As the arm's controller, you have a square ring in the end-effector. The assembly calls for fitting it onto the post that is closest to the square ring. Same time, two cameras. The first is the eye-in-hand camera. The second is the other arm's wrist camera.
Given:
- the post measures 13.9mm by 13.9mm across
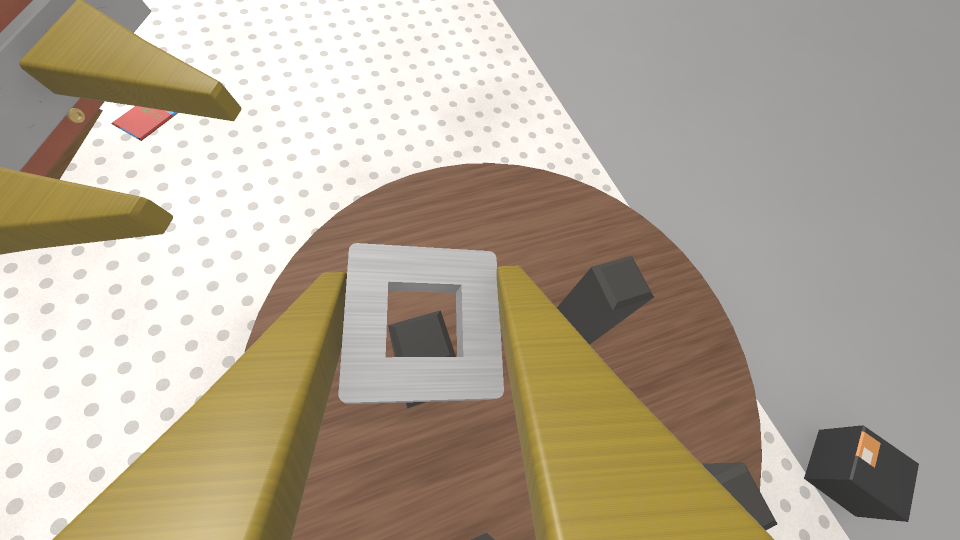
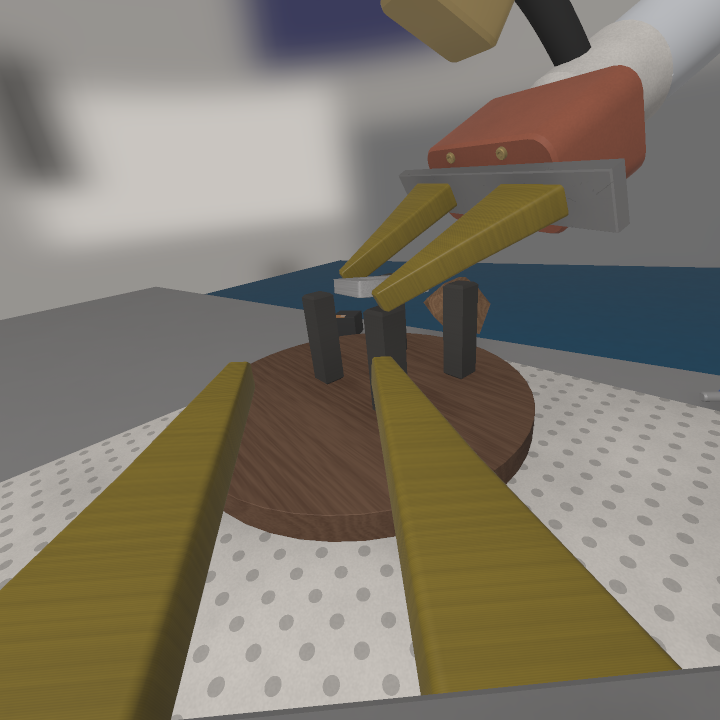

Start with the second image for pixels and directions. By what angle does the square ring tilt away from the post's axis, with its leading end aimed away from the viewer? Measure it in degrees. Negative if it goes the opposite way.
-8
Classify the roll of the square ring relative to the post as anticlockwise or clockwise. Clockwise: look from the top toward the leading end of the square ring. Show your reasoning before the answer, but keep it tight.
Across its leading end, its midline runs from (345, 295) to (411, 289)
Matched to the post, that would run from (350, 296) to (405, 289)
So it's rolled about 16° clockwise
So: Clockwise
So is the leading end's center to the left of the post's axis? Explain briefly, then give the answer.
Leading end at (379, 292), post at (383, 308)
Gap along the axis ≈ 7.8 mm
Pushed straight on, it lands at (380, 308)
Its miss has a component of 2.6 px to the left
Scale that way ≈ 2.1 px/mm
Offset = 2.6 / 2.1 = 1.2 mm
So: Yes
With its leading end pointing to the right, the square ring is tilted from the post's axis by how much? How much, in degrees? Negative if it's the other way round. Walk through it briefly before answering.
Leading end at (379, 292)
10 mm back along its center line: (378, 270)
If it were straight, that would be at (377, 270)
The difference has a component of 0.9 px to the right
At about 2.19 px/mm, that's 0.9 / 2.19 = 0.4 mm
Its top leans asin(0.4 / 10) = 2° that way, so its leading end points to the left
So: -2
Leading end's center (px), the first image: (421, 325)
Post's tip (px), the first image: (422, 341)
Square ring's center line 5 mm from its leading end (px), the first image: (424, 320)
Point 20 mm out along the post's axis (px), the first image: (423, 314)
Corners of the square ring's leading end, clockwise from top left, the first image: (350, 254), (488, 261), (495, 399), (339, 404)
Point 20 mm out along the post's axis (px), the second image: (379, 265)
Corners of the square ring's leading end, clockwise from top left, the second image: (333, 293), (395, 288), (430, 291), (359, 298)
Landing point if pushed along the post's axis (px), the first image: (421, 335)
